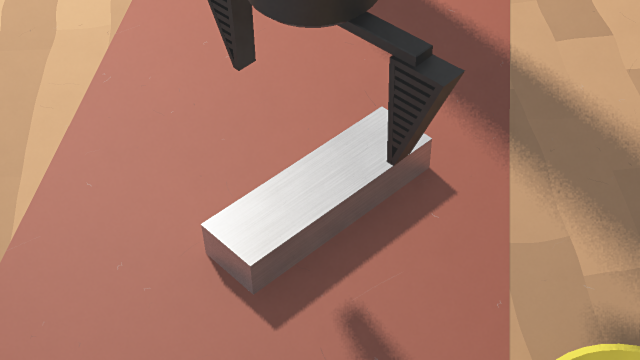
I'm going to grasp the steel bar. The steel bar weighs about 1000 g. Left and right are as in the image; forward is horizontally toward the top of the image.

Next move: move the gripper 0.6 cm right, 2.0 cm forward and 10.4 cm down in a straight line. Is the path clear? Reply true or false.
false
